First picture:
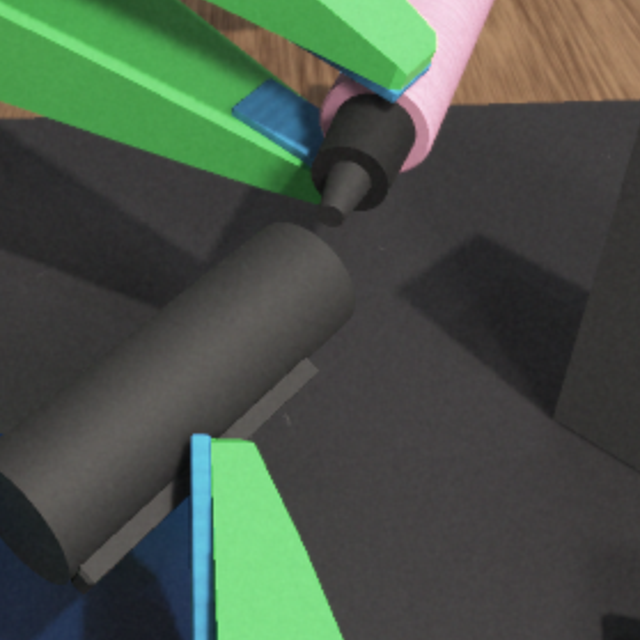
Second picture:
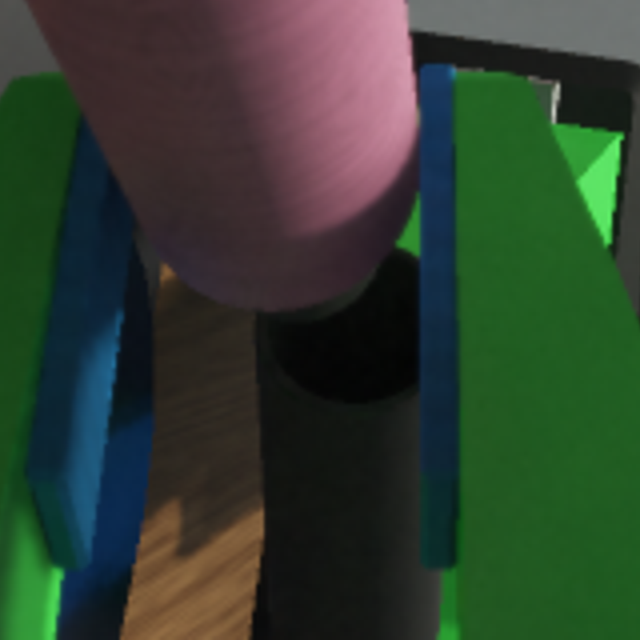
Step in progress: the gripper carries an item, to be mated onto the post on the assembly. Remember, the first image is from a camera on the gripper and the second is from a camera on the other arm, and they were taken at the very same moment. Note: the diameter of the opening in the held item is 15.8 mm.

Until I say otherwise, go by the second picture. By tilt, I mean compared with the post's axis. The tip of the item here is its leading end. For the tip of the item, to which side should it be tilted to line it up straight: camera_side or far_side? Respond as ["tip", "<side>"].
["tip", "camera_side"]
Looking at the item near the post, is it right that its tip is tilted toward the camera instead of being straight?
No
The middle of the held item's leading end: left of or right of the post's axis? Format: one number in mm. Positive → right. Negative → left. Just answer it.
2.6
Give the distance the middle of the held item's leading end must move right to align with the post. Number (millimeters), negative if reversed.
-2.6
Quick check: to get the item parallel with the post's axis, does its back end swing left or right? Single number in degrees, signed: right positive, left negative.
9
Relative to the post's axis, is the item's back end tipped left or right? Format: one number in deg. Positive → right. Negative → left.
-9
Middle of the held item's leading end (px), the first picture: (304, 275)
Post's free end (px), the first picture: (330, 216)
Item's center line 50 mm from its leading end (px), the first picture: (50, 493)
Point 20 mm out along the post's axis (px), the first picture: (288, 300)
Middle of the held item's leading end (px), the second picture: (356, 322)
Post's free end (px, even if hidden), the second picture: (311, 274)
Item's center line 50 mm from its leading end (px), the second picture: (355, 600)
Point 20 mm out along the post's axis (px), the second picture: (331, 340)
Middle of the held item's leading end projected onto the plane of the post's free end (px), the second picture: (342, 265)
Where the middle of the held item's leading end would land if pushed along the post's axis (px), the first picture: (338, 207)
